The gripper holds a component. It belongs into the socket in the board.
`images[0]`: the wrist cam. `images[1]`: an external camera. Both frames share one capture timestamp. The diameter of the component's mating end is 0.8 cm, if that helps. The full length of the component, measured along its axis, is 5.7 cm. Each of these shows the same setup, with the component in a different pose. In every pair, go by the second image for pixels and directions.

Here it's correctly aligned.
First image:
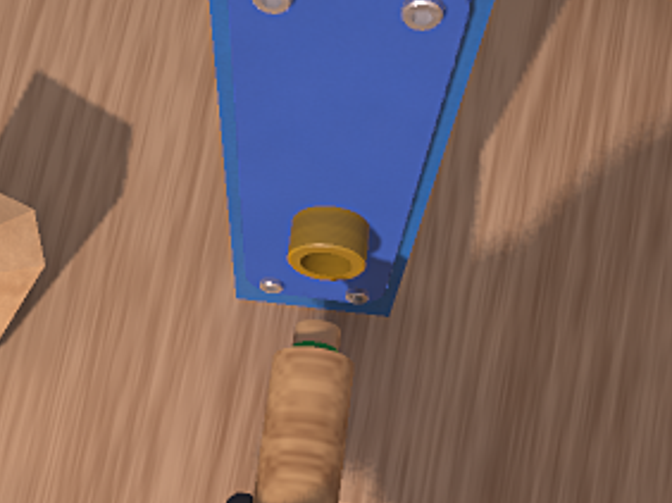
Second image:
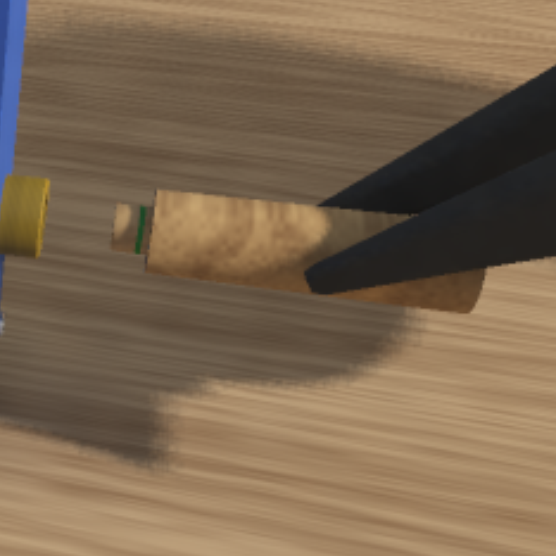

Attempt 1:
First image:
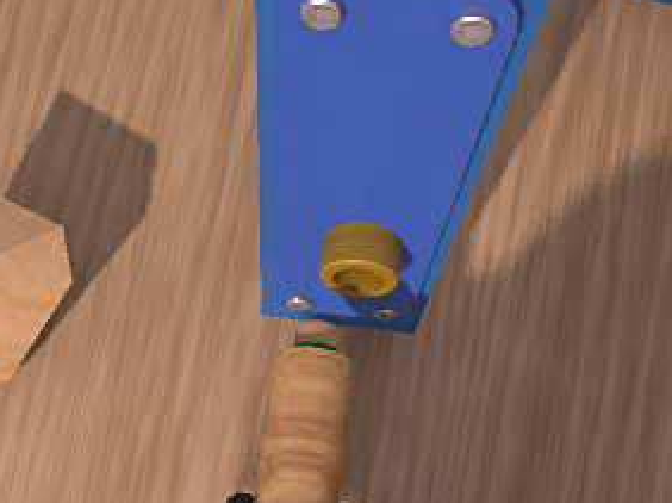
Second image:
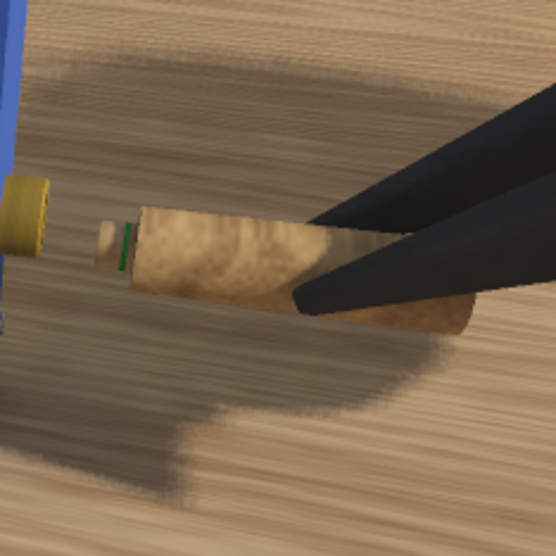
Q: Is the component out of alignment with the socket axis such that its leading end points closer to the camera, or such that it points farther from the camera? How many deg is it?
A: 0°
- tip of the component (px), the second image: (97, 243)
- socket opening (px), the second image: (44, 218)
